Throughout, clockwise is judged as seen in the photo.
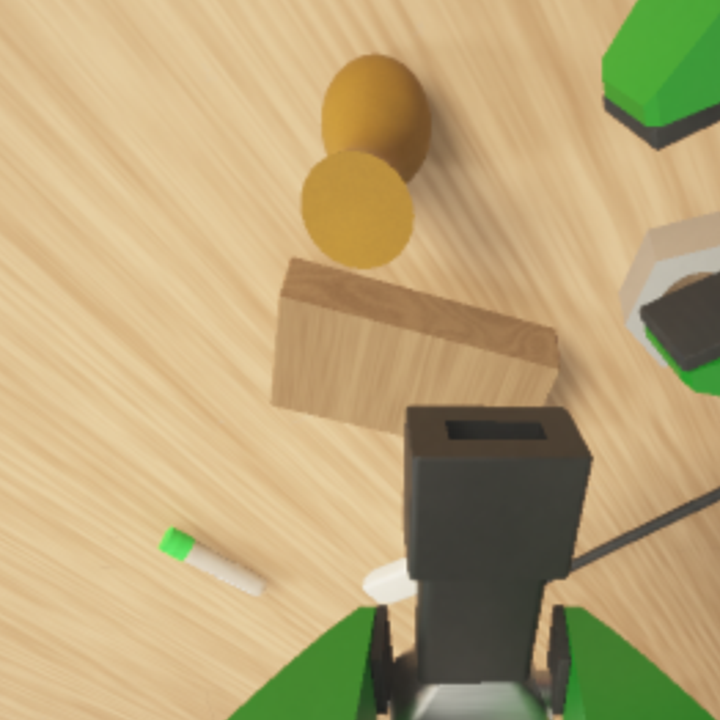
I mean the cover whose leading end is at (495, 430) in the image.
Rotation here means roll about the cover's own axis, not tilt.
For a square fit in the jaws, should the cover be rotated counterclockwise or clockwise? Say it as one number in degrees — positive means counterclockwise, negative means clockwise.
-7.2
